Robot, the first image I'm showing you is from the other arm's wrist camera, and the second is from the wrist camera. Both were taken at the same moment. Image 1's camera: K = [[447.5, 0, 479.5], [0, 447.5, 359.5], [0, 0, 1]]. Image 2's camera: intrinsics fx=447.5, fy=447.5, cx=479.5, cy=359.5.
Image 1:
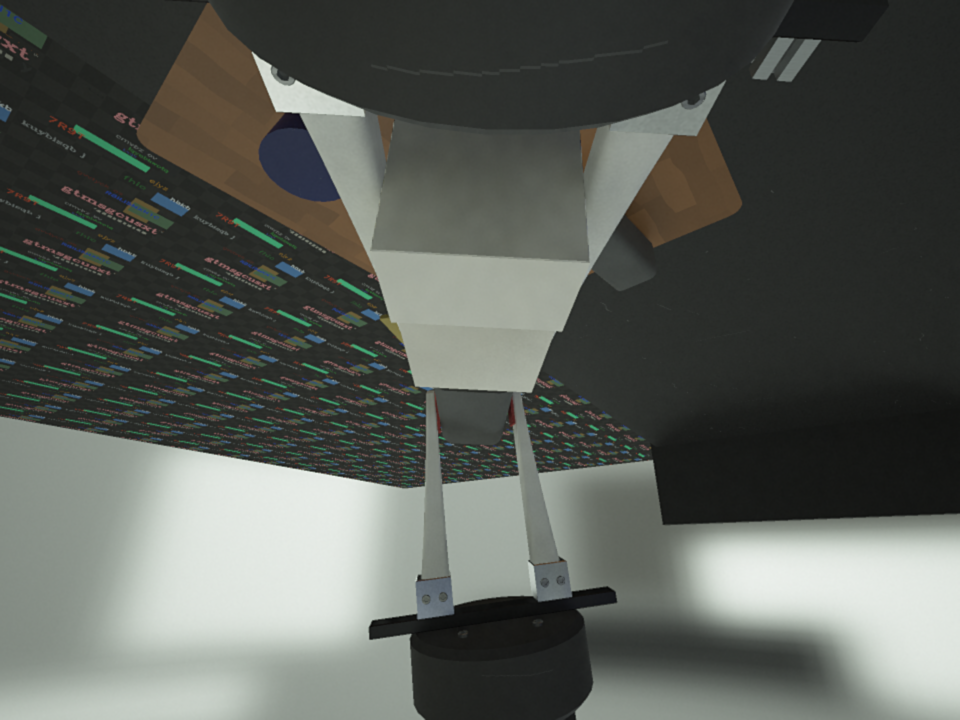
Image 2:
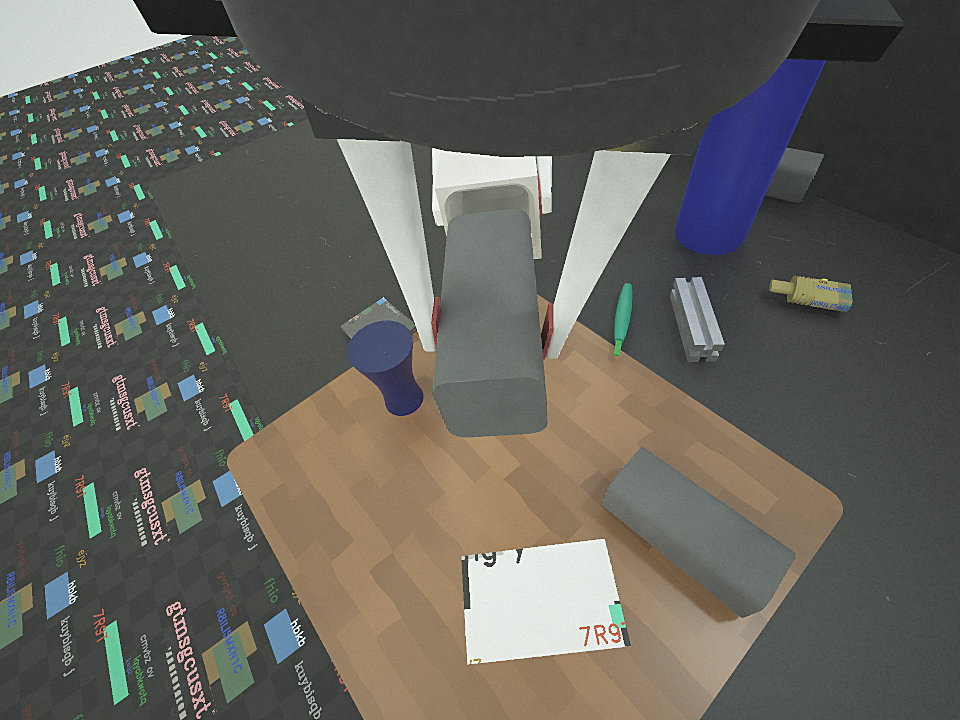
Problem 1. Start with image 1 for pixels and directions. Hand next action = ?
It's lined up and straight, so slide it straight in.
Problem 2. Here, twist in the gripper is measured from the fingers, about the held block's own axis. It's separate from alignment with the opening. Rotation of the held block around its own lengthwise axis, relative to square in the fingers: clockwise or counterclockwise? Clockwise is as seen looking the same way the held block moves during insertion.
counterclockwise
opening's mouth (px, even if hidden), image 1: (476, 338)
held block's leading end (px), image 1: (475, 354)
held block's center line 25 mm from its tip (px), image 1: (474, 376)
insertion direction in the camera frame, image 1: [0.03, -0.42, -0.90]
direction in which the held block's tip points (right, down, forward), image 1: [0.03, -0.42, -0.91]
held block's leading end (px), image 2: (491, 246)
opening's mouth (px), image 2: (491, 225)
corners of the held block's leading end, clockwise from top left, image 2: (444, 216), (529, 206), (533, 272), (459, 279)
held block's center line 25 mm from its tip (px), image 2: (492, 284)
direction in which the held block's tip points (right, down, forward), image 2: [0.01, -0.79, 0.61]
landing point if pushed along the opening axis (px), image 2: (491, 225)
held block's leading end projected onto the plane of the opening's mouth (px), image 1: (476, 338)
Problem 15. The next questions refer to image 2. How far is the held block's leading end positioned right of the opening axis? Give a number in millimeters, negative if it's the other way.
0.0
